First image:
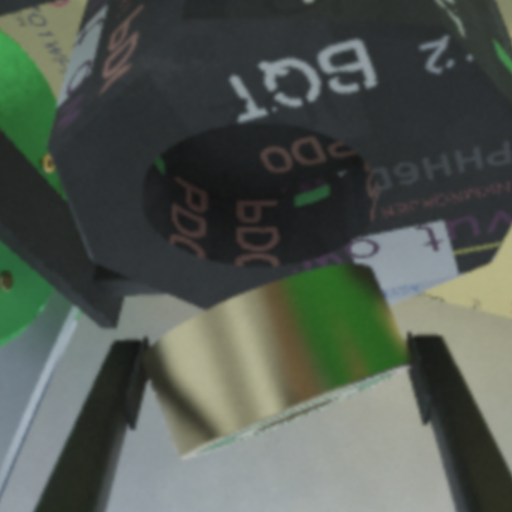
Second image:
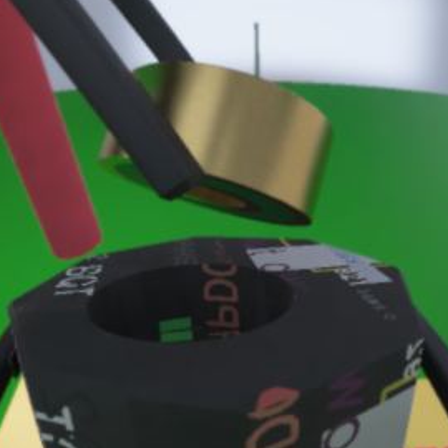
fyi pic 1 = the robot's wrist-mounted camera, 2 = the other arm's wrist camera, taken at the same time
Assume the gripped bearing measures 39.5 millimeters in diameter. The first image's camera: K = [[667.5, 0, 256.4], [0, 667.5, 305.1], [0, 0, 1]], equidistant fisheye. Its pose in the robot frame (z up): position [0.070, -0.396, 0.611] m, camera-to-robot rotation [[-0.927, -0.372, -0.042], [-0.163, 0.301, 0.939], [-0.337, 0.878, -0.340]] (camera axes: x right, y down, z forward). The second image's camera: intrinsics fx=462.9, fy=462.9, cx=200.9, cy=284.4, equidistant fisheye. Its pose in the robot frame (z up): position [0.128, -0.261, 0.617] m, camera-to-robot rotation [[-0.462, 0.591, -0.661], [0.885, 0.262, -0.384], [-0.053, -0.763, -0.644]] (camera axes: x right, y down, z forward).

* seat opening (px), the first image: (259,205)
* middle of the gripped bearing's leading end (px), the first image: (259,319)
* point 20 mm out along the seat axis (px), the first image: (259,310)
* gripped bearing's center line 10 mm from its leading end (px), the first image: (282,377)
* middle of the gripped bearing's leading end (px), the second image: (204,194)
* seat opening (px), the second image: (189,295)
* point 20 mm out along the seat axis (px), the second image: (182,191)
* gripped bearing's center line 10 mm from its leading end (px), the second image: (219,142)
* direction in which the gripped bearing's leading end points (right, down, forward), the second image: [-0.28, 0.96, 0.04]
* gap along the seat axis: 20 mm
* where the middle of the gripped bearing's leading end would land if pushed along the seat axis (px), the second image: (210,296)
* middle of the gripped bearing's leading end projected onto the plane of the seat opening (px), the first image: (259,219)

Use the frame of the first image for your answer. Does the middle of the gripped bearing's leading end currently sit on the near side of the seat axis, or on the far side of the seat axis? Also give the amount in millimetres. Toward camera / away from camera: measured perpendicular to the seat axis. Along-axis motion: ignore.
4 mm to the far side

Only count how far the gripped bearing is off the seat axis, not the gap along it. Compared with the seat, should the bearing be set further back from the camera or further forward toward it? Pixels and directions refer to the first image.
Further forward

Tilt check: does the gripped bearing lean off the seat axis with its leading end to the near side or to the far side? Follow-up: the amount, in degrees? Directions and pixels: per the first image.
14° to the near side

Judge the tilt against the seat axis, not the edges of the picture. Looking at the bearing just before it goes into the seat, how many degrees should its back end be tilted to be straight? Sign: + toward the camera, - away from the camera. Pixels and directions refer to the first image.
+14°

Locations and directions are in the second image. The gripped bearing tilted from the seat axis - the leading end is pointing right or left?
left
